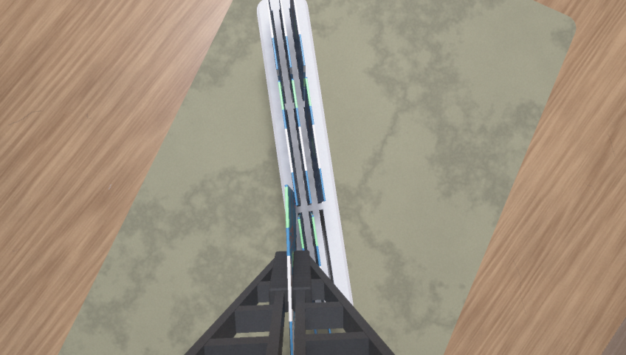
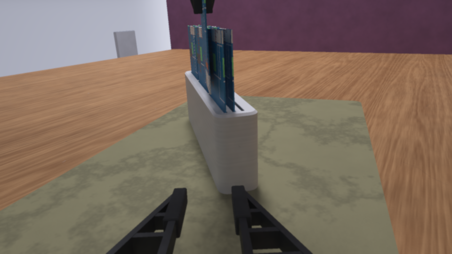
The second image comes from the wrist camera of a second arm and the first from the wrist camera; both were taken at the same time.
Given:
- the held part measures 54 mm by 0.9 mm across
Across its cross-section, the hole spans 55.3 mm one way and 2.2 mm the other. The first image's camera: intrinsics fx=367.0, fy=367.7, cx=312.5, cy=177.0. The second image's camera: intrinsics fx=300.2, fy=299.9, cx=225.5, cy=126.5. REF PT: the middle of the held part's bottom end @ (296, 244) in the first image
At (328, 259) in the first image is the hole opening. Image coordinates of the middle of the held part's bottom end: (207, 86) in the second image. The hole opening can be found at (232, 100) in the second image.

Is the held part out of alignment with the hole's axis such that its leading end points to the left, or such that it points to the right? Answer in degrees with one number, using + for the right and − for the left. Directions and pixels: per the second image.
0
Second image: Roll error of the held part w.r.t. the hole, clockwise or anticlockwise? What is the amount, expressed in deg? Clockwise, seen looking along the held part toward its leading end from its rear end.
Clockwise, 6°
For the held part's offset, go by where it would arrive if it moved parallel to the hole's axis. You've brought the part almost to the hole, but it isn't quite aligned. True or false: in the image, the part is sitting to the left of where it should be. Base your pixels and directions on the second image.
True
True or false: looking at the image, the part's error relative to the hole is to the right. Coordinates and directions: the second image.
False
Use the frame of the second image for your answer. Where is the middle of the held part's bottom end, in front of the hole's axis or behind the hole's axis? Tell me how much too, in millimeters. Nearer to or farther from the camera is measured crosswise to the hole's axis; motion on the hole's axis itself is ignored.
Behind, 8.3 mm
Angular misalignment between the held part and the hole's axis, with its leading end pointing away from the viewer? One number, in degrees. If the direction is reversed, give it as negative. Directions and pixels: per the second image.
0
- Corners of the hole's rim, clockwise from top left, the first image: (319, 210), (322, 209), (337, 309), (333, 310)
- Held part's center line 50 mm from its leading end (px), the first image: (293, 258)
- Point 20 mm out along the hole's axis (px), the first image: (330, 265)
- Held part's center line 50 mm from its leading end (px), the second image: (203, 16)
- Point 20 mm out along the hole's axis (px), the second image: (231, 73)
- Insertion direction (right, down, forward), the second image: [0.04, 0.94, 0.34]
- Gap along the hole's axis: 9.8 mm
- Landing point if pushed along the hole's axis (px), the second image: (208, 98)
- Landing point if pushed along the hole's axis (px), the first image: (296, 242)
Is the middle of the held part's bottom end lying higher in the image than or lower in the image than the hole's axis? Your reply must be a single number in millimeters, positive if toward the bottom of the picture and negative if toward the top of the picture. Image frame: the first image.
-9.3
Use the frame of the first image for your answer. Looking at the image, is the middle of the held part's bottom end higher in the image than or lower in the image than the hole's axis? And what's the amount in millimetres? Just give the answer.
Higher, 9.3 mm
